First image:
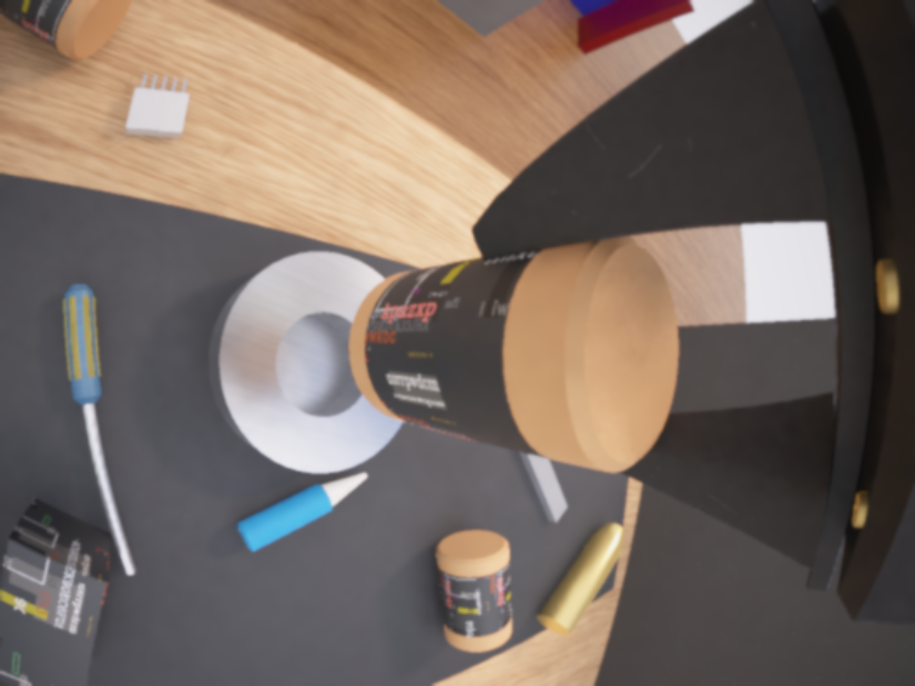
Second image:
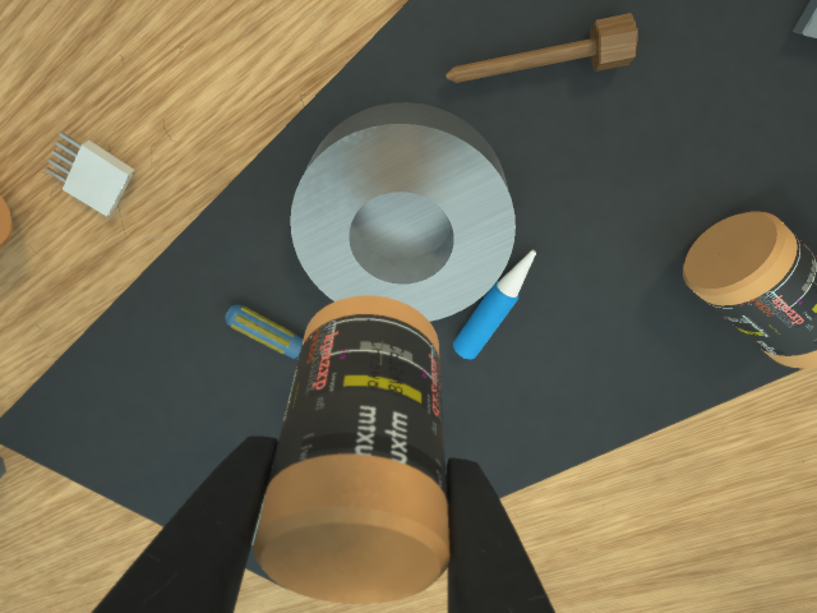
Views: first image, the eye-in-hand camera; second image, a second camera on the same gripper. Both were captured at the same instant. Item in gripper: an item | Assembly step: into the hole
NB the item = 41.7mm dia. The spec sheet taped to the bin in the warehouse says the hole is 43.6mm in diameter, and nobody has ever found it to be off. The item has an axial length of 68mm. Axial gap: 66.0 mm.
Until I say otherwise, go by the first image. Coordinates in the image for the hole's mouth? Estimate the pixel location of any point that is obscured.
(325, 364)
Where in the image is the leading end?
(412, 346)
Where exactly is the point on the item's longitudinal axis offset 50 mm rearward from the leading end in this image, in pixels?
(559, 351)
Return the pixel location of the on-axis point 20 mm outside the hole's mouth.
(347, 364)
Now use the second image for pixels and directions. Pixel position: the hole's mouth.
(401, 240)
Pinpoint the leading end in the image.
(371, 343)
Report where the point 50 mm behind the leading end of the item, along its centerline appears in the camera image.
(358, 490)
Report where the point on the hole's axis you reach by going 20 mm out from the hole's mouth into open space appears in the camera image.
(398, 266)
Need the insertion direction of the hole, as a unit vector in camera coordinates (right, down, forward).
[0.05, -0.60, 0.80]
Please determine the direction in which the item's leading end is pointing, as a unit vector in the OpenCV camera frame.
[0.02, -0.63, 0.77]
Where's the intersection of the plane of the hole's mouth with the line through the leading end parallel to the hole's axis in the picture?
(386, 239)
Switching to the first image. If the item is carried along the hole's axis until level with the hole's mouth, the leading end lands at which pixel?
(317, 352)
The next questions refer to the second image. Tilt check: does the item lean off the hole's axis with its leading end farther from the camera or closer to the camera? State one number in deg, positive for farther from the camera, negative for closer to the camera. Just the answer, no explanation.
-3
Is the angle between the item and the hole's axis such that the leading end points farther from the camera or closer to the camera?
Closer
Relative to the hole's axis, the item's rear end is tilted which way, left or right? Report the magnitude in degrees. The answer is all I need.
Right, 2°
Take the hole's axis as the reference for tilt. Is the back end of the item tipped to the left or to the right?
right
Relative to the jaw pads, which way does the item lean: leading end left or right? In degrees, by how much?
Left, 2°
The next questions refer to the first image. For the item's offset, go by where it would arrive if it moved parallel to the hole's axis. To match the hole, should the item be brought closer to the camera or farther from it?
Farther
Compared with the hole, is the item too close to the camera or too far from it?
Too close
